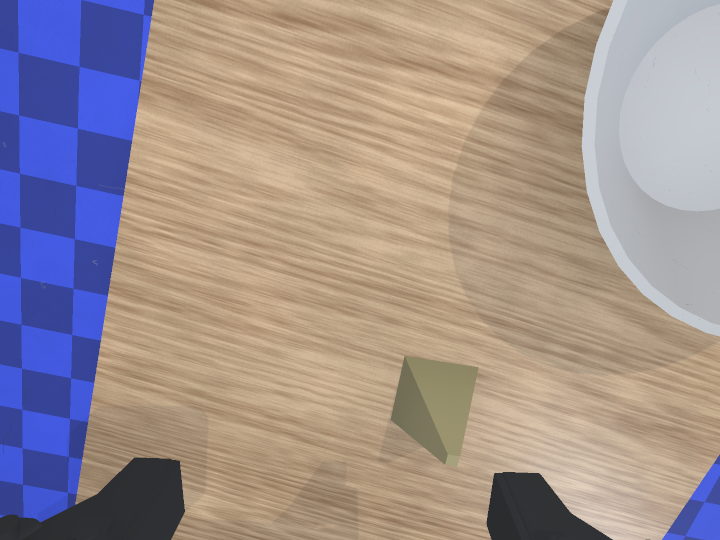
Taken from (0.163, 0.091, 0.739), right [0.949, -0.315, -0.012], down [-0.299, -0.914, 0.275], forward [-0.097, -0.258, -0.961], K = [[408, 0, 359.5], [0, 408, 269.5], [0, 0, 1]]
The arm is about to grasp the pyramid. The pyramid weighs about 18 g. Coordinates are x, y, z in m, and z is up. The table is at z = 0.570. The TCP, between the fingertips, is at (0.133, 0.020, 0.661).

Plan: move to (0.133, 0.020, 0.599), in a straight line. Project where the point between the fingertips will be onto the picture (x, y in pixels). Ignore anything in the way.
(347, 361)

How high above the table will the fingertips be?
0.029 m

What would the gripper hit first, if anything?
Nothing
